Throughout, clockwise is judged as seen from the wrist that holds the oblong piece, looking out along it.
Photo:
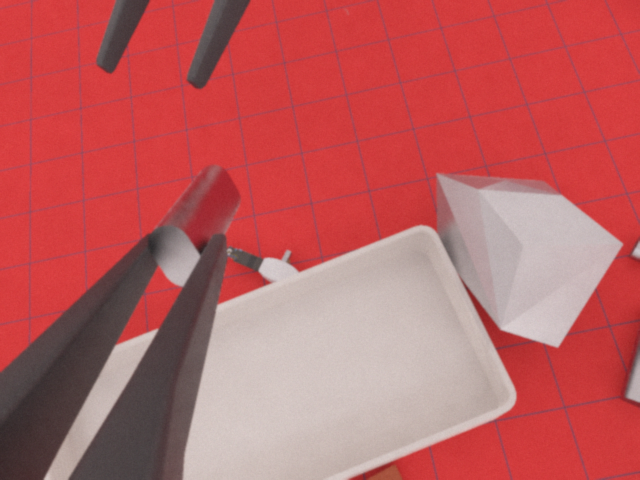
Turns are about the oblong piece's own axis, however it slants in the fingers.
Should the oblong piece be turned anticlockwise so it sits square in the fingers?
No
